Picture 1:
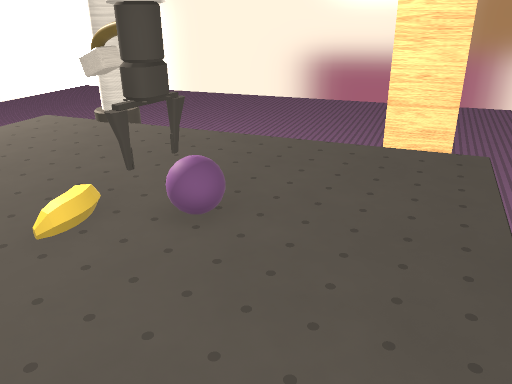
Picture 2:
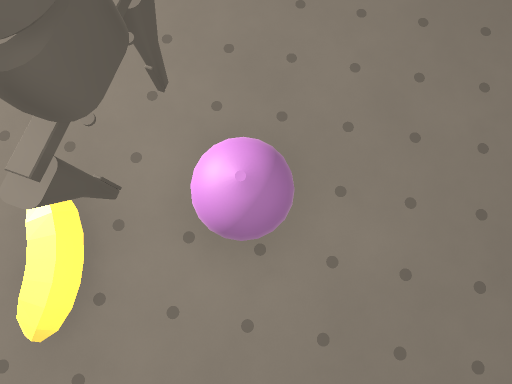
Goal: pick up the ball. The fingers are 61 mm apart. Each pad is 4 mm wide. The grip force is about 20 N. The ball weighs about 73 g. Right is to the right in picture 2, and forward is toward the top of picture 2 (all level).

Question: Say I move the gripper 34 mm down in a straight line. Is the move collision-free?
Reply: Yes
